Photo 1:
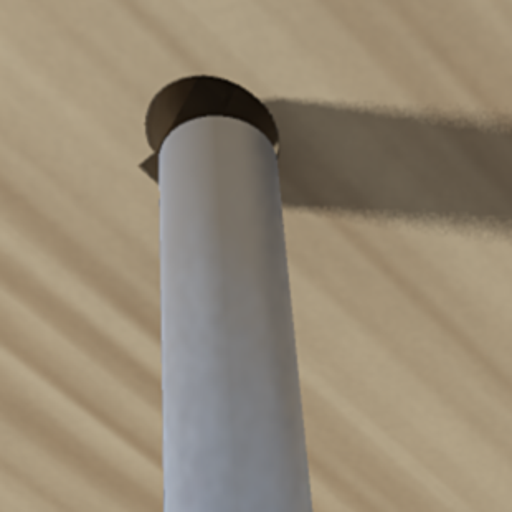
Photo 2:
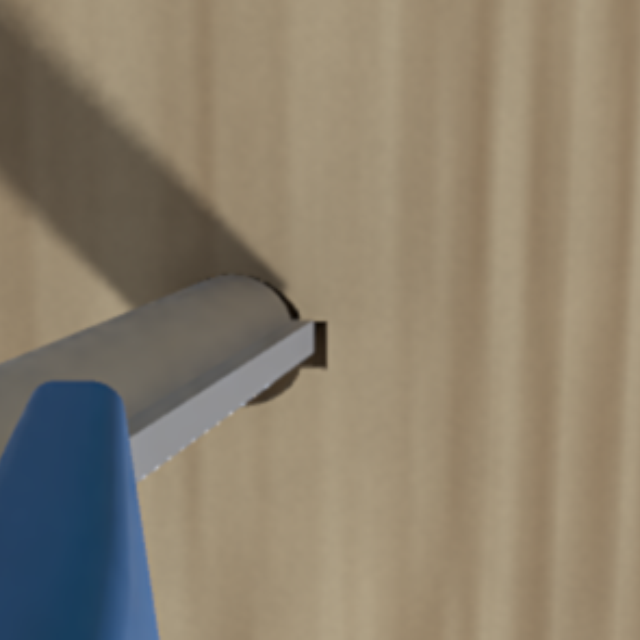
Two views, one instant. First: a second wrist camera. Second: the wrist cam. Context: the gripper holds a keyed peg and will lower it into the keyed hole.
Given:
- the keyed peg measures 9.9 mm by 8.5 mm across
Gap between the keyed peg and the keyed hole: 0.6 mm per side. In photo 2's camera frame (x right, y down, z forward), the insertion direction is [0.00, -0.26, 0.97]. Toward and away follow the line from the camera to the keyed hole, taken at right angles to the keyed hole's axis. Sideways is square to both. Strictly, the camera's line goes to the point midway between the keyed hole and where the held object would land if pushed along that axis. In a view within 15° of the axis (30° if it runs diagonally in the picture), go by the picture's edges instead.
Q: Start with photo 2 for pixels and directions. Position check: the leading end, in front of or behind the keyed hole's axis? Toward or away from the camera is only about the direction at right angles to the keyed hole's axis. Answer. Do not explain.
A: in front
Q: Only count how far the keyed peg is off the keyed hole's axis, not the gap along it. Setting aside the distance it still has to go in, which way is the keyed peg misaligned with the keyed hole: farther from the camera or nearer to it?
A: Nearer
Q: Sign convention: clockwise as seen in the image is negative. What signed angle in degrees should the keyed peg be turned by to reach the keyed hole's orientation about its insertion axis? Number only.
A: -3
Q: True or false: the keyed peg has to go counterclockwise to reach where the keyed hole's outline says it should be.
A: False.
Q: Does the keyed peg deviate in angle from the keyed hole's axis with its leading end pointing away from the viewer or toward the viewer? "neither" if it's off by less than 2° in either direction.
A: away
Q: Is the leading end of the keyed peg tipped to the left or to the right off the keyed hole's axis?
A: right
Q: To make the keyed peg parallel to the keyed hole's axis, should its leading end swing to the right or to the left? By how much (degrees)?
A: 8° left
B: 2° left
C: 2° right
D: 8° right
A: A
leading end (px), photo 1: [219, 162]
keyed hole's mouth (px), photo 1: [213, 135]
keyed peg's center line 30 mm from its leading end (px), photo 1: [235, 441]
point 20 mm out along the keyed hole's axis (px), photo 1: [153, 256]
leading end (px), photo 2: [231, 336]
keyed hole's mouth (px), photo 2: [236, 341]
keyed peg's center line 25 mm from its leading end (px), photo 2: [132, 392]
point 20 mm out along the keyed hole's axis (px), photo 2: [165, 473]
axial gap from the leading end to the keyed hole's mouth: 2 mm
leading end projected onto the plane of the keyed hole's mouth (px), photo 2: [238, 322]
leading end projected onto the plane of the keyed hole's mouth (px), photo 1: [225, 149]
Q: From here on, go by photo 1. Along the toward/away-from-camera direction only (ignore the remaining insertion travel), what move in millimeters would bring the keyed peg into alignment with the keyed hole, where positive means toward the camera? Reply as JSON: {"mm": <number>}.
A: {"mm": 1}
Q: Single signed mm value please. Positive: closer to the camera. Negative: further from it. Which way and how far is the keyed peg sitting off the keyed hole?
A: -1
